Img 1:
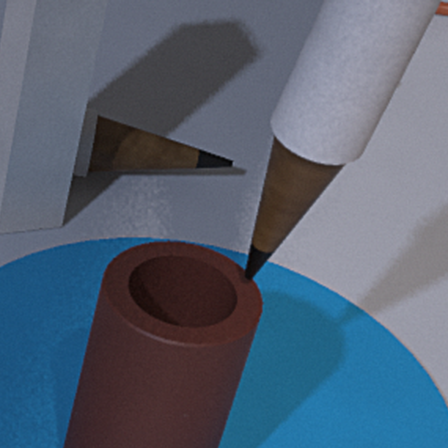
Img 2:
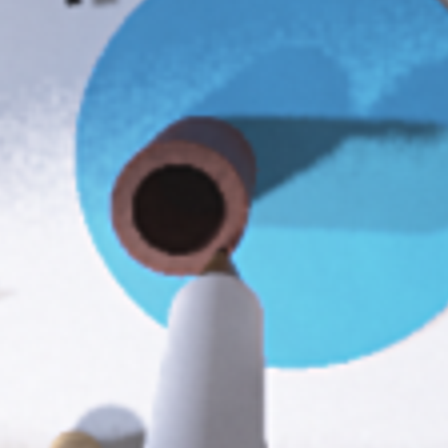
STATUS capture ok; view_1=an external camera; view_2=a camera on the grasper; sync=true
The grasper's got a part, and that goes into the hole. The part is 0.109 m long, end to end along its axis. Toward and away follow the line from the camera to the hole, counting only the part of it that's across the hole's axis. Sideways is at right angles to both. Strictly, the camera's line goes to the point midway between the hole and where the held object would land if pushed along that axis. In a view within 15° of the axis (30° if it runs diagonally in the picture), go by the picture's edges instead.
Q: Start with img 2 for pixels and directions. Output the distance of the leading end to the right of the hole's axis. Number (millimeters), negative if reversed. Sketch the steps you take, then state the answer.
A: Leading end at (222, 249), hole at (178, 210)
Gap along the axis ≈ 2.1 mm
Pushed straight in, it lands at (223, 246)
Its miss has a component of 44.6 px to the right
Scale that way ≈ 4.87 px/mm
Offset = 44.6 / 4.87 = 9.2 mm
Answer: +9.2
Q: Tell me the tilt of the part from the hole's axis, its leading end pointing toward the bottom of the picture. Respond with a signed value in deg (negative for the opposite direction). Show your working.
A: Leading end at (222, 249)
50 mm back along its center line: (213, 362)
If it were straight, that would be at (200, 329)
The difference has a component of 33.6 px toward the bottom of the picture
At about 6.11 px/mm, that's 33.6 / 6.11 = 5.5 mm
Its rear end leans asin(5.5 / 50) = 6° that way, so its leading end points toward the top of the picture
Answer: -6
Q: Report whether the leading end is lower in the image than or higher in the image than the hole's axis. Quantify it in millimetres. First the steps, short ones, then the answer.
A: Leading end at (222, 249), hole at (178, 210)
Gap along the axis ≈ 2.1 mm
Pushed straight in, it lands at (223, 246)
Its miss has a component of 36.4 px toward the bottom of the picture
Scale that way ≈ 4.74 px/mm
Offset = 36.4 / 4.74 = 7.7 mm
Answer: 7.7 mm lower
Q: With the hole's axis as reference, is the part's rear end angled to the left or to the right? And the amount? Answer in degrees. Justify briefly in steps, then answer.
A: Leading end at (222, 249)
50 mm back along its center line: (213, 362)
If it were straight, that would be at (200, 329)
The difference has a component of 11.9 px to the right
At about 6.49 px/mm, that's 11.9 / 6.49 = 1.8 mm
Its rear end leans asin(1.8 / 50) = 2° that way, so its leading end points to the left
Answer: 2° right
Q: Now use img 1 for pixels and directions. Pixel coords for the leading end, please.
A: (248, 276)
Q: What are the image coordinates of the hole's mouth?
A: (182, 290)
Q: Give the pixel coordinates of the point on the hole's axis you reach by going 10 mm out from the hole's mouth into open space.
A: (194, 248)
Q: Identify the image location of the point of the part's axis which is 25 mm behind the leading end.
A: (299, 171)
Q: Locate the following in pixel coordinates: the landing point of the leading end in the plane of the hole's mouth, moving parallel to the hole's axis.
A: (245, 285)
